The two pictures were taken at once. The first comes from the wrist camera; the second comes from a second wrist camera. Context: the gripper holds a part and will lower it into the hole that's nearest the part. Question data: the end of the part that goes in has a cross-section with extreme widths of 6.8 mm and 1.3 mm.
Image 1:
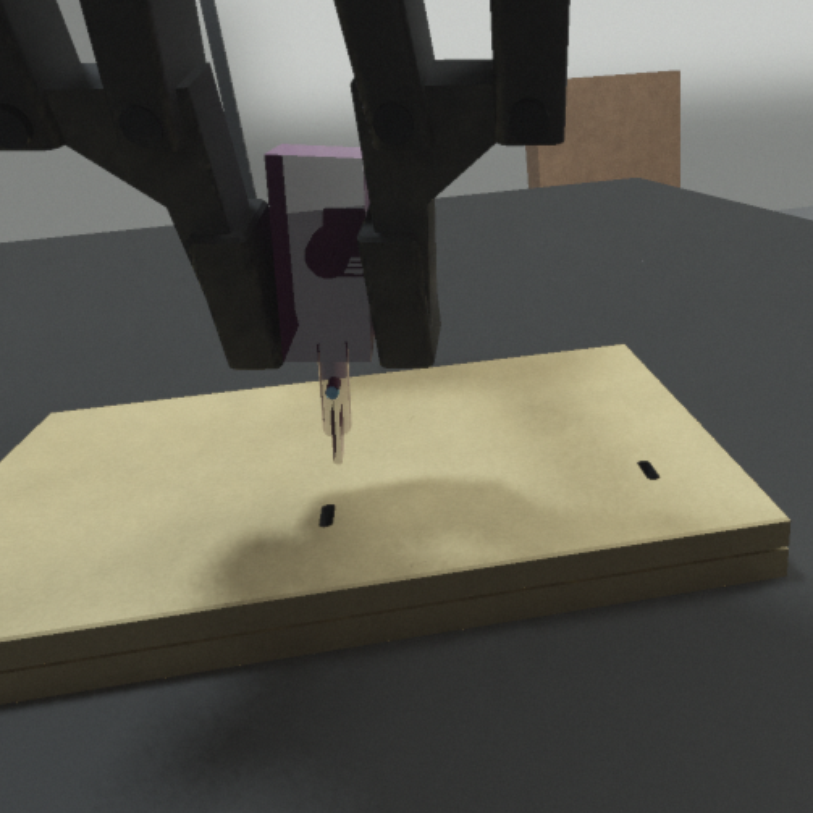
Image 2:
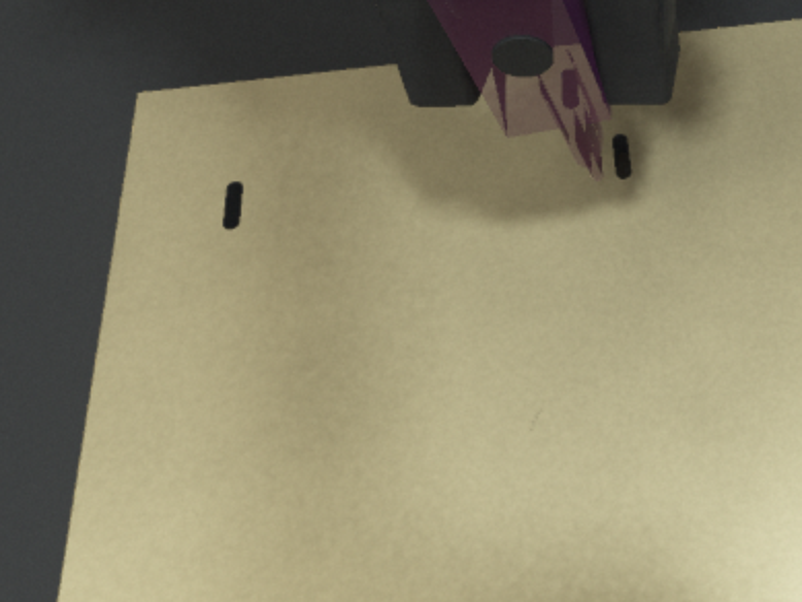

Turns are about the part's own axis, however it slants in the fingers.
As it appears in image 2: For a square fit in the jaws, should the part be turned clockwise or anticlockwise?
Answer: clockwise

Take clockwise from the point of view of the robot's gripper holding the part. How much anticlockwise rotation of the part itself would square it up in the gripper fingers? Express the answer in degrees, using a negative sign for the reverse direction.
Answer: -9

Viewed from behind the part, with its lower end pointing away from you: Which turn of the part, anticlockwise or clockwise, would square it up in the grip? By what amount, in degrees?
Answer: 9° clockwise

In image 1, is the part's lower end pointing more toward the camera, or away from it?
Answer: away
